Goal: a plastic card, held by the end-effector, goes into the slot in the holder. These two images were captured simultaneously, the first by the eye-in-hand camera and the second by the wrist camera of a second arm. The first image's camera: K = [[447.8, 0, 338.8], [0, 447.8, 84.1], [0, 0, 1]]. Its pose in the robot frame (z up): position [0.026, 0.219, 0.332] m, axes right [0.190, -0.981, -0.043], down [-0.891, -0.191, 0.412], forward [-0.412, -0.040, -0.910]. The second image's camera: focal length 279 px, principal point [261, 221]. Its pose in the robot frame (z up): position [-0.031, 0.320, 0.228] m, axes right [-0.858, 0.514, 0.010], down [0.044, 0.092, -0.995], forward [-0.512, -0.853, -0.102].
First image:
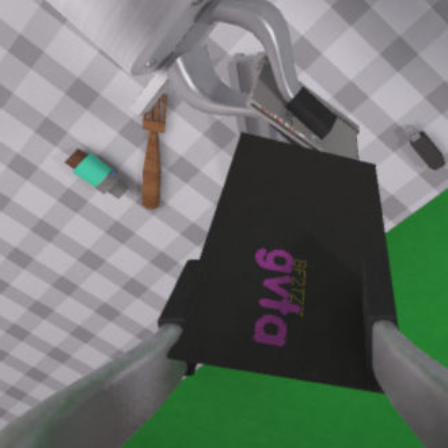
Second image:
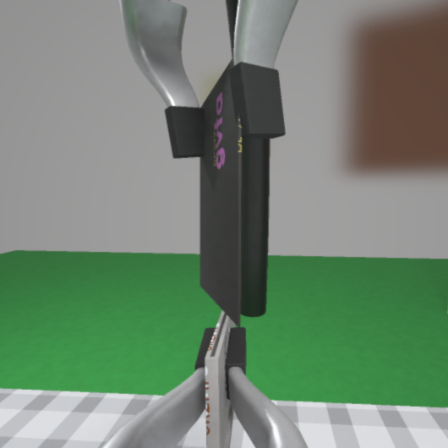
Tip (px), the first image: [309, 148]
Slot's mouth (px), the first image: [305, 142]
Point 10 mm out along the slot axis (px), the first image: [304, 156]
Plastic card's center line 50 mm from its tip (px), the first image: [301, 249]
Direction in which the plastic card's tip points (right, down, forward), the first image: [-0.01, -0.45, 0.89]
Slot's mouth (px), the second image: [223, 321]
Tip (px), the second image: [215, 302]
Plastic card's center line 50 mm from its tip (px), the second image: [216, 176]
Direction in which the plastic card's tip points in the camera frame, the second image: [-0.01, 1.00, 0.03]
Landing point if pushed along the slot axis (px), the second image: [216, 321]
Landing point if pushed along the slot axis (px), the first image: [310, 138]

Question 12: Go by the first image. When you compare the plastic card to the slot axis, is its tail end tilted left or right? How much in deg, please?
0 deg

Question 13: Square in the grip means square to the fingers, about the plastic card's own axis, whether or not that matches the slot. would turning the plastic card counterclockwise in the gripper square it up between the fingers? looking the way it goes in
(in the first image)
yes

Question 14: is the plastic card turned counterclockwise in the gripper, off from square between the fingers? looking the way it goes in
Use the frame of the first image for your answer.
no

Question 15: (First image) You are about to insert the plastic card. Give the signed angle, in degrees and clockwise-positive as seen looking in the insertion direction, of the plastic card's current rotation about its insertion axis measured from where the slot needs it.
-24°

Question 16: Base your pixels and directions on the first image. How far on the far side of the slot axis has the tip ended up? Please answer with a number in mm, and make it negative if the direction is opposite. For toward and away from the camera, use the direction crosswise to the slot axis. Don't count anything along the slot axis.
-2.2

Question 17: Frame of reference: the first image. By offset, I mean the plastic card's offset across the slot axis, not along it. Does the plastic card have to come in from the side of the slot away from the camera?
No

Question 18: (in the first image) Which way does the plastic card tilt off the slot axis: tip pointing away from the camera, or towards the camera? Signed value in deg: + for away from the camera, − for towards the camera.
-1

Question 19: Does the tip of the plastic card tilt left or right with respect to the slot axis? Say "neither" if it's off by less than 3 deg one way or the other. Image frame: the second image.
neither
